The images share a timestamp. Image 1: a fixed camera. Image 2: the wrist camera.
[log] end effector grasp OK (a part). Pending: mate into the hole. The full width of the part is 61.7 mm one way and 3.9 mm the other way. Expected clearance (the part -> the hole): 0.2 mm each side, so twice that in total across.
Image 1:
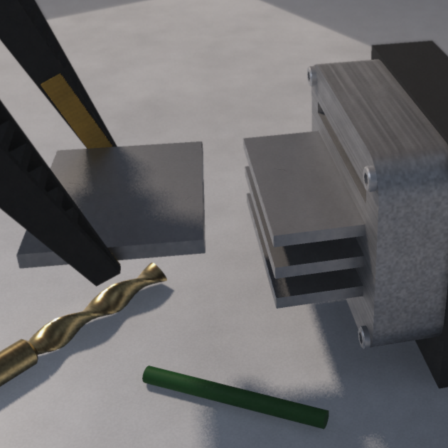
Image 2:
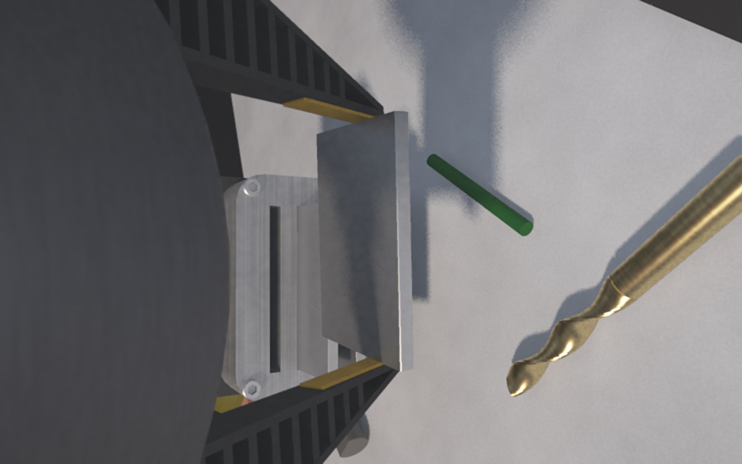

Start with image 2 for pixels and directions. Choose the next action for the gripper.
Tilt the part's tail end 4° toward the top of the picture, pivoting on its leading end. Turn it 4° clockwise, as seen from its tail end. Move the part 18 mm toward the bottom of the picture and 1 mm away from the viewer. Then slide it straight in.
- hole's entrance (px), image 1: [339, 147]
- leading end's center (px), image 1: [203, 190]
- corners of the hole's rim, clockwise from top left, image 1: [317, 101], [366, 190], [365, 204], [317, 112]
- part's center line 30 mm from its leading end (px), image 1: [92, 198]
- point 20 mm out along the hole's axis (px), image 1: [275, 153]
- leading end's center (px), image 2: [324, 235]
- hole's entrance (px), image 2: [275, 288]
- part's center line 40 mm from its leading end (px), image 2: [396, 241]
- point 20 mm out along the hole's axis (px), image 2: [296, 291]
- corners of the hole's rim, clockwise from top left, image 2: [269, 205], [280, 206], [280, 372], [269, 373]
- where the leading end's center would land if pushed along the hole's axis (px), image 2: [274, 240]
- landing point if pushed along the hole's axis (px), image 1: [354, 173]
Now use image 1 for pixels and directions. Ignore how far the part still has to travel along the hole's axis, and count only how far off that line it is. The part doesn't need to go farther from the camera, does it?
Yes, it does.
